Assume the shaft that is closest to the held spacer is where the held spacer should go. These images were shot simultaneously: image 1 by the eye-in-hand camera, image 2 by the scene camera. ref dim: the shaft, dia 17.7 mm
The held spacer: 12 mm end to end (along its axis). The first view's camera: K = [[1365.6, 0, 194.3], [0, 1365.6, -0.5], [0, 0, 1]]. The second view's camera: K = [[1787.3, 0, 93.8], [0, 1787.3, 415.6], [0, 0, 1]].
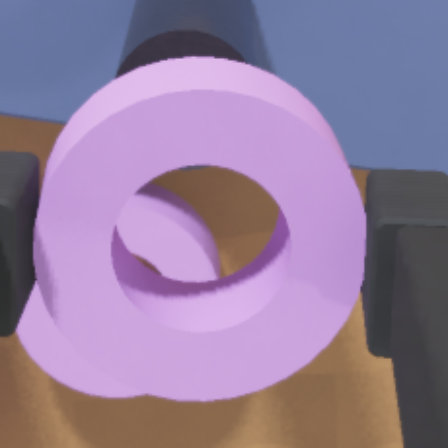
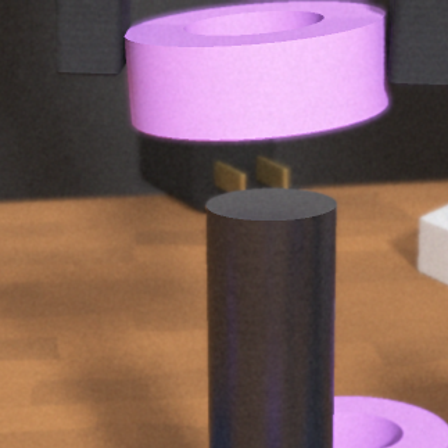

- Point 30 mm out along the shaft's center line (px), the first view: (176, 194)
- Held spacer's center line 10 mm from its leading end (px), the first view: (200, 240)

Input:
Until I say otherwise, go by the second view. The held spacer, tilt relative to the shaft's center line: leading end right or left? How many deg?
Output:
3.4° right

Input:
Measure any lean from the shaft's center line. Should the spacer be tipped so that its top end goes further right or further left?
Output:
right

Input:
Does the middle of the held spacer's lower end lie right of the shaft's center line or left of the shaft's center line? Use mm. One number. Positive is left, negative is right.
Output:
1.6

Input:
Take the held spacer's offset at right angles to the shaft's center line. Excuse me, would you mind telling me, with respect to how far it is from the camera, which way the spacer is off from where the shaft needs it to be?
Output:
Too far from the camera
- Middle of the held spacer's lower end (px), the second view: (259, 112)
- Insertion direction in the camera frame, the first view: [0.02, -0.24, 0.97]
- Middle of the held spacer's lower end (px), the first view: (196, 205)
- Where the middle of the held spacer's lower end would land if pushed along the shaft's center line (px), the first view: (198, 171)
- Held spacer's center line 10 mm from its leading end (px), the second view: (254, 39)
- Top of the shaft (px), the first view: (184, 100)
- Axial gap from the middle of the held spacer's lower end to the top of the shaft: 10.6 mm
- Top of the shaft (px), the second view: (271, 203)
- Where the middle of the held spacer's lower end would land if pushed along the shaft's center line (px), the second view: (259, 187)

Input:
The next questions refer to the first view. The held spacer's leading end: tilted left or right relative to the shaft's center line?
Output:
Left

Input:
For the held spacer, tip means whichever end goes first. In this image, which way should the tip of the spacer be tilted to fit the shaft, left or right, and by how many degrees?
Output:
Right, 3.4 degrees
